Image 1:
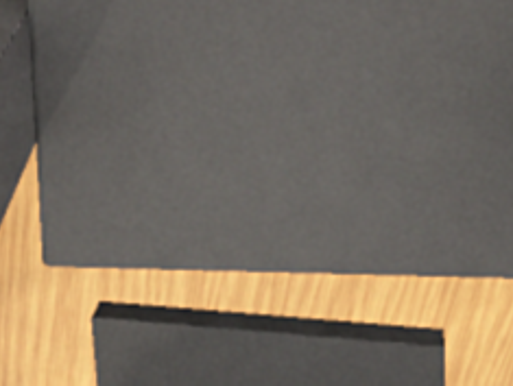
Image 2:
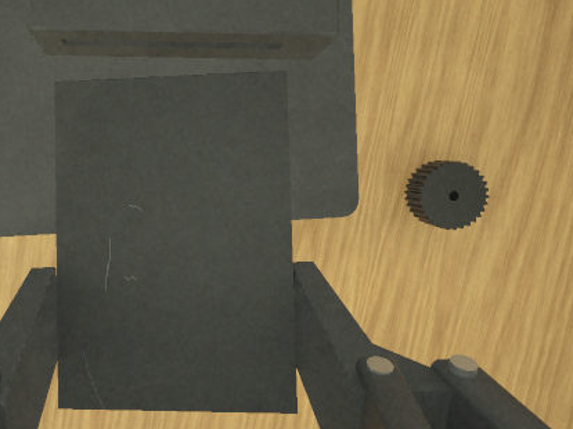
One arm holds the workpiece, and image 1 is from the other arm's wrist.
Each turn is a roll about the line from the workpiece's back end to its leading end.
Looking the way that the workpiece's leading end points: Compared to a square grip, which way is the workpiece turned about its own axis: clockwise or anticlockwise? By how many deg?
7° anticlockwise
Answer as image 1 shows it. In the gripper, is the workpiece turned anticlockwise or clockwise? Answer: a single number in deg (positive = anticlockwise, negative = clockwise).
-7
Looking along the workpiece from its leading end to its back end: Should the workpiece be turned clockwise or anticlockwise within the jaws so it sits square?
Anticlockwise
